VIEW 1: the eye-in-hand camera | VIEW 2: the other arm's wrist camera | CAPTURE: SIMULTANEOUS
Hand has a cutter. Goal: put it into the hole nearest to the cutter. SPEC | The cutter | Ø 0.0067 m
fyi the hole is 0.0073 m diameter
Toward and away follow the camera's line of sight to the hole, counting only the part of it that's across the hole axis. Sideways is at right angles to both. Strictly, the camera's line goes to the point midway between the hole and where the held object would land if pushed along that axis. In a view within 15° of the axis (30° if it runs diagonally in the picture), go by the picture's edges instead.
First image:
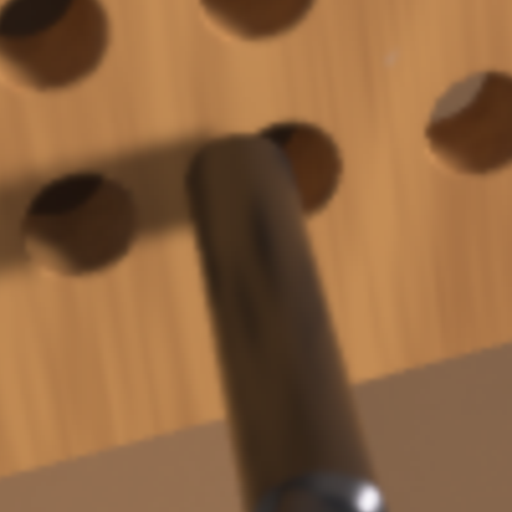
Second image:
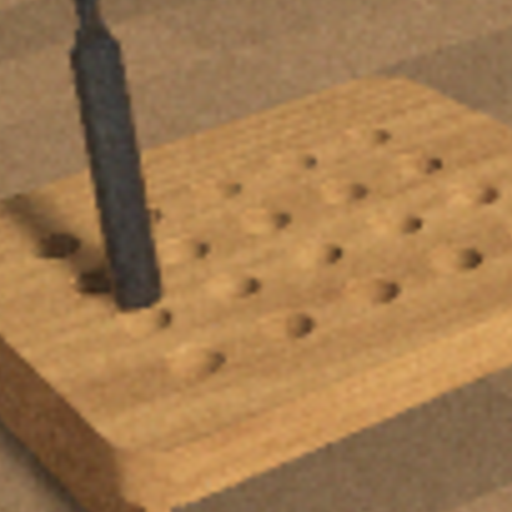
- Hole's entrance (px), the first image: (283, 175)
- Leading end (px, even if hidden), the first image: (237, 176)
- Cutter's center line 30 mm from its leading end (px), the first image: (304, 470)
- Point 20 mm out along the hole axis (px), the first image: (400, 354)
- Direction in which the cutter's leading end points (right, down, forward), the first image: [0.00, -0.29, 0.96]
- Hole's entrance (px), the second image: (143, 319)
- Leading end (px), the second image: (139, 303)
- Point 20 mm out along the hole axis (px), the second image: (124, 182)
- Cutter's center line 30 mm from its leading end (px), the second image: (100, 83)
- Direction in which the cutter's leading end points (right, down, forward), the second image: [0.16, 0.96, 0.22]
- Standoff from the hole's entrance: 1 mm
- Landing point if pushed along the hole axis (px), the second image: (140, 307)
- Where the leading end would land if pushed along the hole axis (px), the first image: (234, 171)
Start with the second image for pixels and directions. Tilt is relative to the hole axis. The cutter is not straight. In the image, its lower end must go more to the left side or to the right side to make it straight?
left
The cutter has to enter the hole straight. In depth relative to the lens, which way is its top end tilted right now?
Away from the lens
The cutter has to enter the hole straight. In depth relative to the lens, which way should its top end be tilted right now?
Toward the lens
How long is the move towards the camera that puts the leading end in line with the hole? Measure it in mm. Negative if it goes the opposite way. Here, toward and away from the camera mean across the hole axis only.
+3
